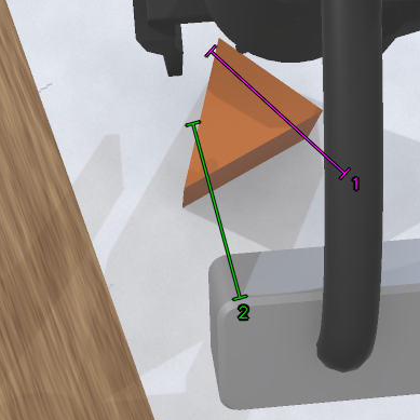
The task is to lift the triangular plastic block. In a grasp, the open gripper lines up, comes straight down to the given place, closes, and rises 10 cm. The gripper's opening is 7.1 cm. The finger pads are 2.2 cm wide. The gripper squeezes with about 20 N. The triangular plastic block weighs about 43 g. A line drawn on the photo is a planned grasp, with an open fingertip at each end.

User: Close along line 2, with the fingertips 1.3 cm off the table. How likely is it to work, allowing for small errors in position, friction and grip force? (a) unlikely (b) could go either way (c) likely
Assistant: a
